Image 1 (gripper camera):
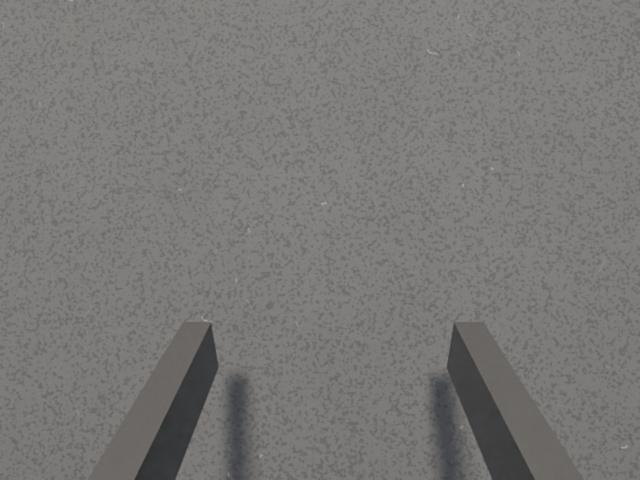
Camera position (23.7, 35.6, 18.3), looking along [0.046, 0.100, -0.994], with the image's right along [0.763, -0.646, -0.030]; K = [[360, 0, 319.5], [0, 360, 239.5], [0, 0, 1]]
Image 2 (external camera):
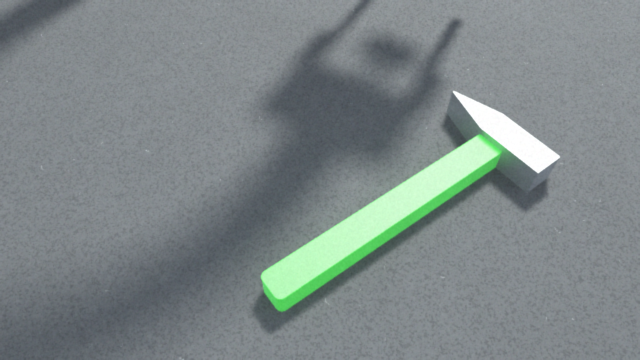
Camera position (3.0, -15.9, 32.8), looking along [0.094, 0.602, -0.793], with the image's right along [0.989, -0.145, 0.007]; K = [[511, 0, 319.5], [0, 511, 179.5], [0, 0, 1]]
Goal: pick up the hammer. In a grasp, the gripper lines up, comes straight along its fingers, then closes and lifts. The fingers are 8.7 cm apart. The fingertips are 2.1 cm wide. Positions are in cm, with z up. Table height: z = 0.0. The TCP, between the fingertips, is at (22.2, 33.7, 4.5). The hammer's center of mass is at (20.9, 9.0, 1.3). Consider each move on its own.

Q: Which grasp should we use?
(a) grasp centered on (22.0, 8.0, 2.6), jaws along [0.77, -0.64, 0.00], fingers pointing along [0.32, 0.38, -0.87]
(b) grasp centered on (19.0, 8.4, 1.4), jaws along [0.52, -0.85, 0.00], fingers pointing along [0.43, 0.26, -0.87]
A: (b)
